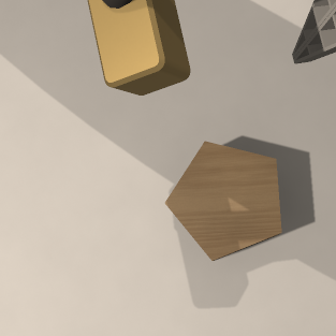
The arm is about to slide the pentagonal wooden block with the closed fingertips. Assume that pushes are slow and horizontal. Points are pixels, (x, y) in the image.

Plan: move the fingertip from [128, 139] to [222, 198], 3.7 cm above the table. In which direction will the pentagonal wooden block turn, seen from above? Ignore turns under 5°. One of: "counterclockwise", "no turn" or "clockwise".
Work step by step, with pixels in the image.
In the image, it goes mostly right.
The center of mass is at [228, 201].
The push's line passes through the center of mass.
Pushing right, through the center of mass, slides it with almost no turn.
Answer: no turn
